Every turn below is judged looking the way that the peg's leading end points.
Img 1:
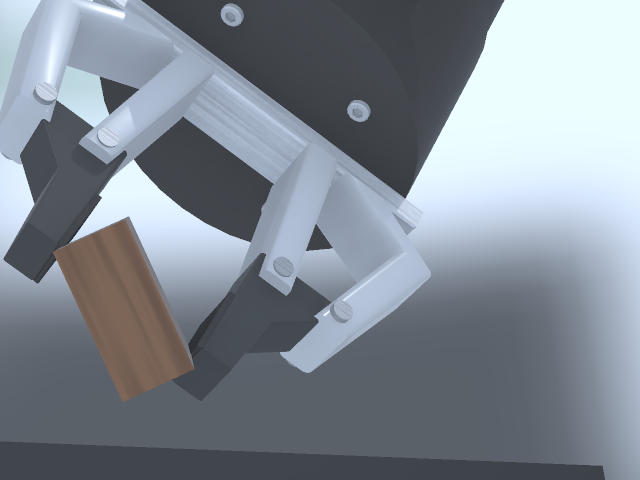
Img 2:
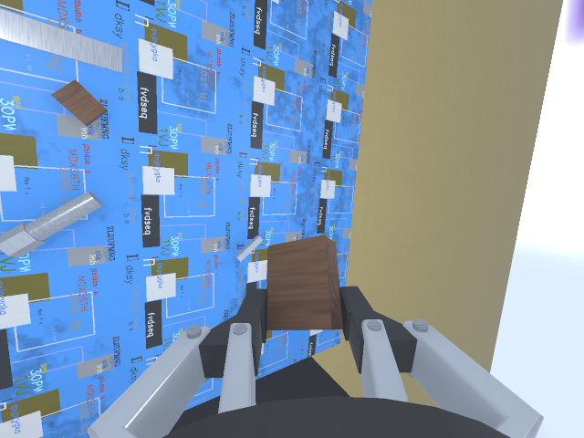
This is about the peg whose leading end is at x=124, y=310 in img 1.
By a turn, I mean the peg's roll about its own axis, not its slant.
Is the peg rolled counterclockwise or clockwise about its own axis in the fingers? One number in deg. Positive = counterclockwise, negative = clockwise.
29
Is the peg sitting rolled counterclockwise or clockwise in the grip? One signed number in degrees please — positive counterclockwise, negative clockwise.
29
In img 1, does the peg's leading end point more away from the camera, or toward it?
Toward
